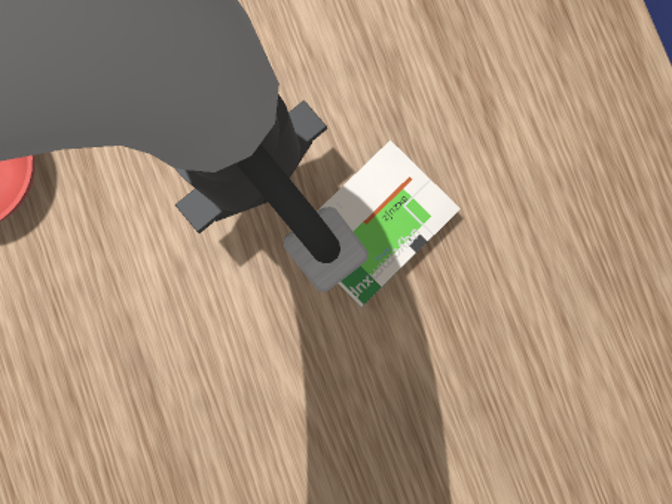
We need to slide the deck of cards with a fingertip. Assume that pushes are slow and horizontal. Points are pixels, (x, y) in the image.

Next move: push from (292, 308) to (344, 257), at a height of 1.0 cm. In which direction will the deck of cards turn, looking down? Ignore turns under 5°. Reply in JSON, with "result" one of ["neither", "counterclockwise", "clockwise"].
{"result": "neither"}
